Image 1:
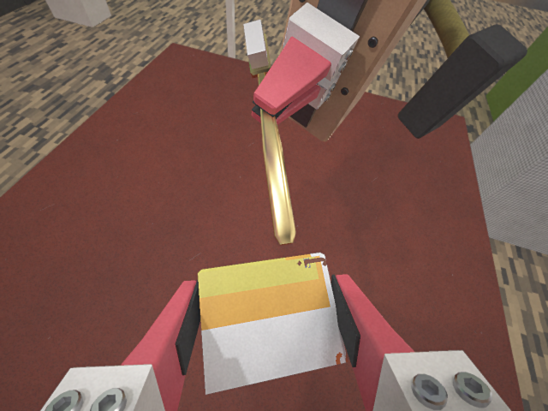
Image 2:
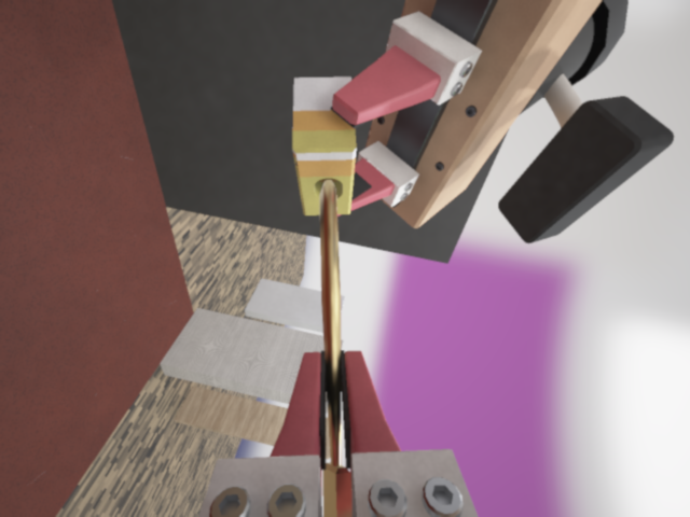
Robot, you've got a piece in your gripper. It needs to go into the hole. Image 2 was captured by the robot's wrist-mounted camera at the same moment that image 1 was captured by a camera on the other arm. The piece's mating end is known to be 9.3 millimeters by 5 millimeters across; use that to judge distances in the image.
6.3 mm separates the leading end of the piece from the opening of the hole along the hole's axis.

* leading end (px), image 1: (286, 244)
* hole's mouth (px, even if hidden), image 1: (257, 263)
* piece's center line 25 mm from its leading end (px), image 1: (278, 188)
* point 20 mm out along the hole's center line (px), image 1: (251, 215)
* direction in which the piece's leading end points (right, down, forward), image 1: [0.12, 0.94, -0.31]
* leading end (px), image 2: (327, 184)
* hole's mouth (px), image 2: (328, 189)
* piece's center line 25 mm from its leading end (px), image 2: (329, 243)
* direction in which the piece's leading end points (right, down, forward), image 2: [-0.04, -0.91, 0.42]
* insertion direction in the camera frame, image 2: [-0.04, -0.92, 0.39]
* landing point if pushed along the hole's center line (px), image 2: (327, 170)
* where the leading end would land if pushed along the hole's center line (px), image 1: (289, 259)
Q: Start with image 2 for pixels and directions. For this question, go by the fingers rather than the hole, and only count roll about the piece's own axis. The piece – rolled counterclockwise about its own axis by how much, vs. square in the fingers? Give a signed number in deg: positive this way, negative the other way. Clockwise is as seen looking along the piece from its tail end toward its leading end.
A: -18
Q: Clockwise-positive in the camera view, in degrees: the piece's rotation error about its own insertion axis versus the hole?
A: 18°
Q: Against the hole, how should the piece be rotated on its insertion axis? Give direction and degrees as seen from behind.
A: Anticlockwise 18°
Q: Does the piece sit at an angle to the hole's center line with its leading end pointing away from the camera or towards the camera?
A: away
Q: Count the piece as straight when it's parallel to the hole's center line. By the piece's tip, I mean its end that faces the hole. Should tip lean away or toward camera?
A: toward
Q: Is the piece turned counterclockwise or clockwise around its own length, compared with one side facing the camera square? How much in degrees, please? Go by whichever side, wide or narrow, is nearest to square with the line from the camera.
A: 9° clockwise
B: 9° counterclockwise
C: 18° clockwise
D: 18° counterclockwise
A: C
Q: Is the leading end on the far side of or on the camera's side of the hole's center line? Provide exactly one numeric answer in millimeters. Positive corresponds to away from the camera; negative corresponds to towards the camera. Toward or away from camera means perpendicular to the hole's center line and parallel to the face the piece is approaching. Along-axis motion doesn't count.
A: -13.0
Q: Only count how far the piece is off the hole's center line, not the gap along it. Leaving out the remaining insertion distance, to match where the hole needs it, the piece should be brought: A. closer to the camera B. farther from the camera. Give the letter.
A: B
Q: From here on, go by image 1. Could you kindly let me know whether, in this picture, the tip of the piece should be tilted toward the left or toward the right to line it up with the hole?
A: The tip should be tilted toward the right.
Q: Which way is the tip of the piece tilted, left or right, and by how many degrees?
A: Left, 2 degrees
